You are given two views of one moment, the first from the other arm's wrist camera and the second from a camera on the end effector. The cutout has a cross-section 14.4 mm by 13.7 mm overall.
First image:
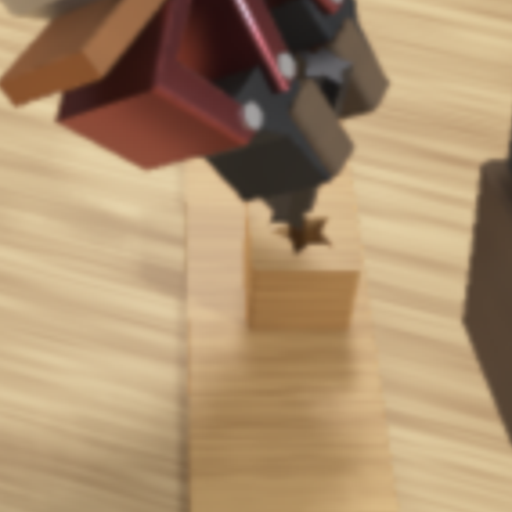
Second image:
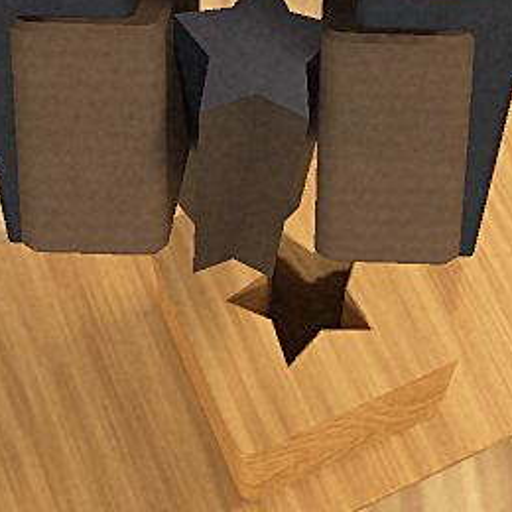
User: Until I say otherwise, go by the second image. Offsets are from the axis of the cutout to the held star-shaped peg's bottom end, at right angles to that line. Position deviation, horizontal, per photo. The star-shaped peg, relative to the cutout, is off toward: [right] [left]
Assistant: Left
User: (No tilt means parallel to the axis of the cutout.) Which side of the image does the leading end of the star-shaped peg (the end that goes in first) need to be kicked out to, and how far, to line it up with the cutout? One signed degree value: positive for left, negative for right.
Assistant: -3.4°
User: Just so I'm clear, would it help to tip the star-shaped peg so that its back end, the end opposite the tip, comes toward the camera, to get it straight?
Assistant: No
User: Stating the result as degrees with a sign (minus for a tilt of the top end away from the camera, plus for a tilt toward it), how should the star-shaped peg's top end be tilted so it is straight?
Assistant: -5.1°
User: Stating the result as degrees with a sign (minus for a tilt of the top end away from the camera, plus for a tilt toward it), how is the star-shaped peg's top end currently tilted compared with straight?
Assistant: +5.1°
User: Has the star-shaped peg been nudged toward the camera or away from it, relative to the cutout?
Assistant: Away from it
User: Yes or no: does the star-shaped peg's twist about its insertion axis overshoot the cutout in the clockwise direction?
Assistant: Yes
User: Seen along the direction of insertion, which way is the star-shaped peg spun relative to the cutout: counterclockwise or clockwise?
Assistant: It's spun clockwise.
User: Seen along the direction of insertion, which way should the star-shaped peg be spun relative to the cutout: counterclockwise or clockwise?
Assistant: It should be spun counterclockwise.
